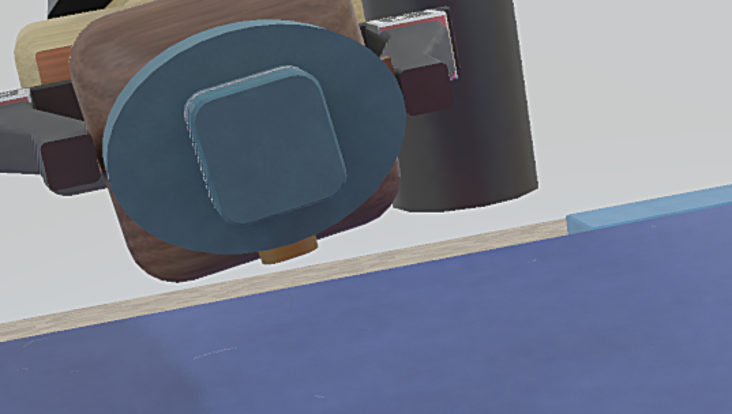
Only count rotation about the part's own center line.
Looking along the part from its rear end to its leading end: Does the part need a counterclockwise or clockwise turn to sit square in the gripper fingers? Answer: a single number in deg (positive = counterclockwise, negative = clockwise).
6

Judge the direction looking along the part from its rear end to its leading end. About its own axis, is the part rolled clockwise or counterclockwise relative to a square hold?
clockwise

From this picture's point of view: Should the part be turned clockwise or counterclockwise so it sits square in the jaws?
clockwise

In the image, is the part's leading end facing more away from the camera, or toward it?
toward
